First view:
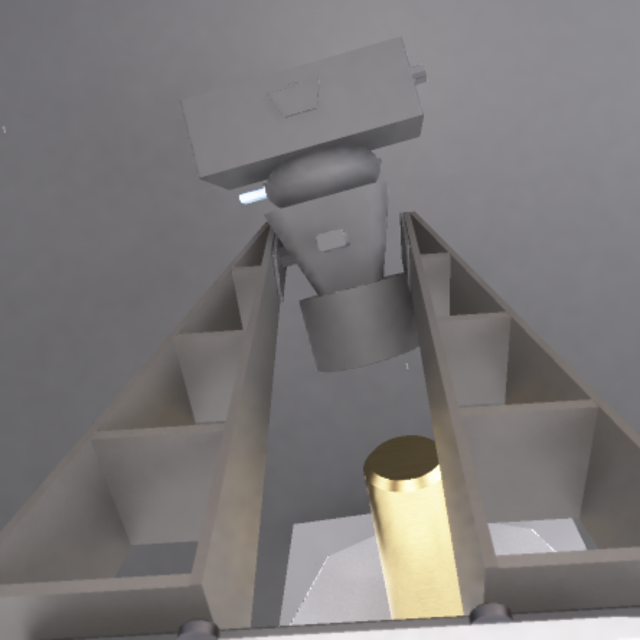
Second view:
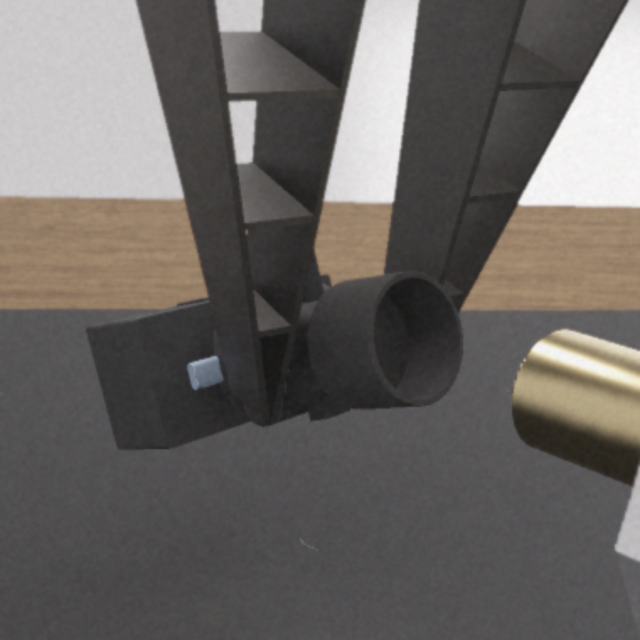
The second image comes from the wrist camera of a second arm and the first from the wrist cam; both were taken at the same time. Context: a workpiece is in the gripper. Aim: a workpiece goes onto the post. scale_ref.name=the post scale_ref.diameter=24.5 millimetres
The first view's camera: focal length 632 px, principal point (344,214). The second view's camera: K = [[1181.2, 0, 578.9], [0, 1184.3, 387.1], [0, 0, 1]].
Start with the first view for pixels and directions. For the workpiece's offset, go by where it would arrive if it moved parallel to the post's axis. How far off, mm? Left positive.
4.5 mm

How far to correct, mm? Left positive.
-4.5 mm

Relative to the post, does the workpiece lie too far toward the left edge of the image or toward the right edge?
It lies too far toward the left edge.

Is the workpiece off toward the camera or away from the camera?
toward the camera

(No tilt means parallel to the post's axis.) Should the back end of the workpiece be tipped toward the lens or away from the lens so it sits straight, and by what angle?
Toward the lens, 17.1°

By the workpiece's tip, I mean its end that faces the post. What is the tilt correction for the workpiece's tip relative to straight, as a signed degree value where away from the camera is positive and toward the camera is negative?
+17.1°

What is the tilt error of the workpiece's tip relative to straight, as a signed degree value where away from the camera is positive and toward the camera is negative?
-17.1°

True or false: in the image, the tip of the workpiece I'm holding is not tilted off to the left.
True

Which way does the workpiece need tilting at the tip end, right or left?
Left
